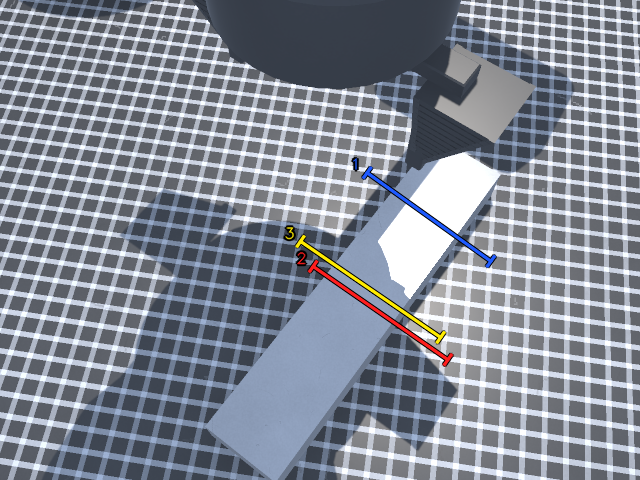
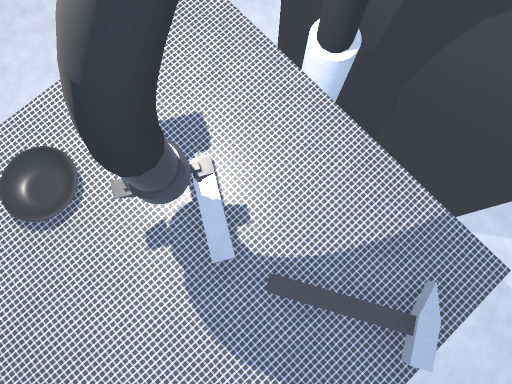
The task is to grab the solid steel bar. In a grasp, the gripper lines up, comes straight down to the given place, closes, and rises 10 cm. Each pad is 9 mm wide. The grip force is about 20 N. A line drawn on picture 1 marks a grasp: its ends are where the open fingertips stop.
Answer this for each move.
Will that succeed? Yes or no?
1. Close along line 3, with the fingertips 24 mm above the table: No
